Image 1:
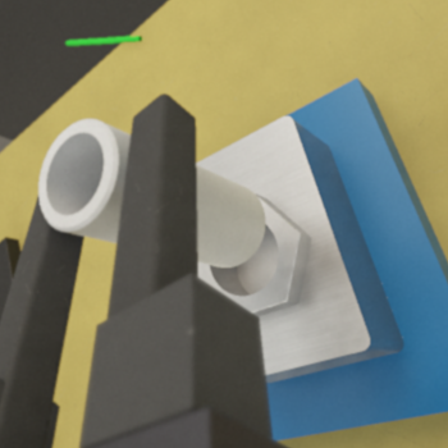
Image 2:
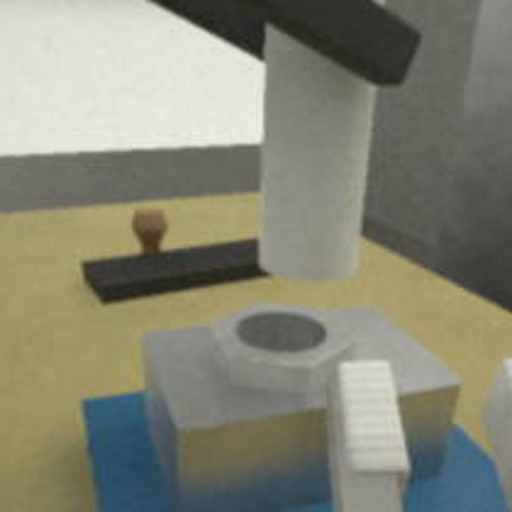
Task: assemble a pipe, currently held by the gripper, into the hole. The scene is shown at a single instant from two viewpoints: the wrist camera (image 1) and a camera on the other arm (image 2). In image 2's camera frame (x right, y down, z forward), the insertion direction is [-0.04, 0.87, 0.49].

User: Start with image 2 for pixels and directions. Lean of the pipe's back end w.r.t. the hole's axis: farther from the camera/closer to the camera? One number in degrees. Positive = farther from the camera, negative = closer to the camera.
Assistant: 0
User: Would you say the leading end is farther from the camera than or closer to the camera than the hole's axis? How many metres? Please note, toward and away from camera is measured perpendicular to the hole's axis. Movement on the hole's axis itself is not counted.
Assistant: closer, 0.010 m
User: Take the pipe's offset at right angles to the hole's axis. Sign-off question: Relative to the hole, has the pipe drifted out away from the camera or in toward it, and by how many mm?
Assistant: In toward the camera, 10 mm
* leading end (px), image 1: (227, 225)
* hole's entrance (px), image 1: (242, 255)
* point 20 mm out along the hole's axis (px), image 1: (215, 248)
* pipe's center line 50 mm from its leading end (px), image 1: (135, 194)
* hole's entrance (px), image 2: (281, 330)
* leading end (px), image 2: (307, 264)
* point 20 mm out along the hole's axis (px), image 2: (284, 277)
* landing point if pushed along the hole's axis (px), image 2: (301, 345)
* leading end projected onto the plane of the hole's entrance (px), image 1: (266, 238)
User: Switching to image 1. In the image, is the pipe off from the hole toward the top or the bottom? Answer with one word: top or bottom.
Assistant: top
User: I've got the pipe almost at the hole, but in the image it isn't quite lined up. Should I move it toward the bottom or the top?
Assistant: bottom
